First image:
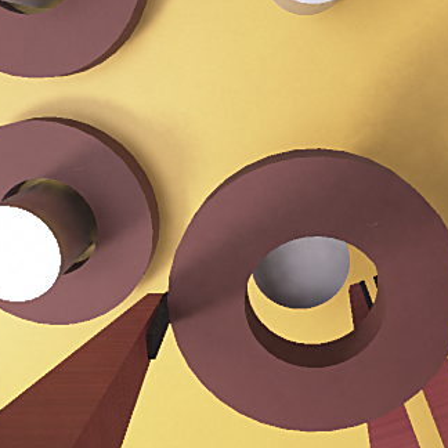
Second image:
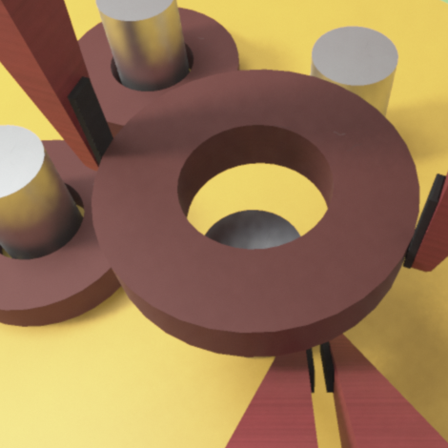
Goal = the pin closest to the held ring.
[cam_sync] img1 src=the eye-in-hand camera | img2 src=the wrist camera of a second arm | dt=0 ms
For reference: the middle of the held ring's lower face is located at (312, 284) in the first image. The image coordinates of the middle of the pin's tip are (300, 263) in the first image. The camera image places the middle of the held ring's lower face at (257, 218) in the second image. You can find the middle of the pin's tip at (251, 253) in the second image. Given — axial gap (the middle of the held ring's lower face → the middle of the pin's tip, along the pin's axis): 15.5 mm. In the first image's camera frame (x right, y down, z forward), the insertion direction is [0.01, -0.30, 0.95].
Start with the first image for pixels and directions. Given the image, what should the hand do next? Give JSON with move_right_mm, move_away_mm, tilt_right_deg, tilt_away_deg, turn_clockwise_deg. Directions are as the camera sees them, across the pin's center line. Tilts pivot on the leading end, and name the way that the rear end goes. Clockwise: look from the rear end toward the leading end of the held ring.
{"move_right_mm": -2.3, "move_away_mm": -0.3, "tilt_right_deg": 0, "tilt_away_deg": 0, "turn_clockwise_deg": 0}
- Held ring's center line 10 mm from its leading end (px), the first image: (314, 301)
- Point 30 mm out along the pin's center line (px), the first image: (305, 309)
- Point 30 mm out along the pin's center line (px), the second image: (244, 171)
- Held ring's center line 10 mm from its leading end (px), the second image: (255, 189)
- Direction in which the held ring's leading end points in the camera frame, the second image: [0.02, 0.46, 0.89]
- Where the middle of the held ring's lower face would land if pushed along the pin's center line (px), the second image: (260, 256)
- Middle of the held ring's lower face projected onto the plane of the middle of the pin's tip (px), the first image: (308, 263)
